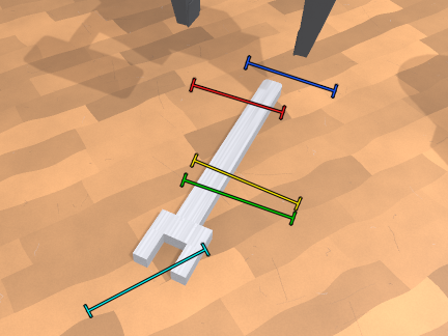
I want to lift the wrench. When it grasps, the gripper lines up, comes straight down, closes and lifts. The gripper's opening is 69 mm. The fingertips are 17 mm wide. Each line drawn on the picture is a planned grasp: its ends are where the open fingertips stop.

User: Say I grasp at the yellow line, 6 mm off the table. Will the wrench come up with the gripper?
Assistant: Yes.
